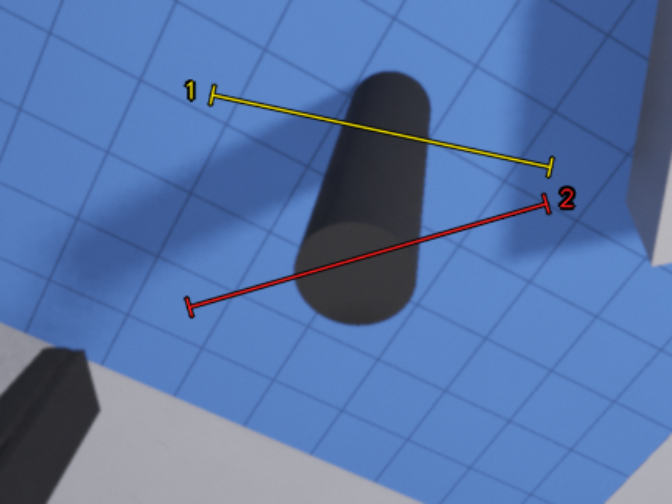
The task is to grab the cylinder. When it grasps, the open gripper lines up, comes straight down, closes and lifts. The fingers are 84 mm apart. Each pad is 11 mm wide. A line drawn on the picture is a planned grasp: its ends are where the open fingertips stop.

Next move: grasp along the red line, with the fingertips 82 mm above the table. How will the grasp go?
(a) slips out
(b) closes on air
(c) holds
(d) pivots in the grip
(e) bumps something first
c
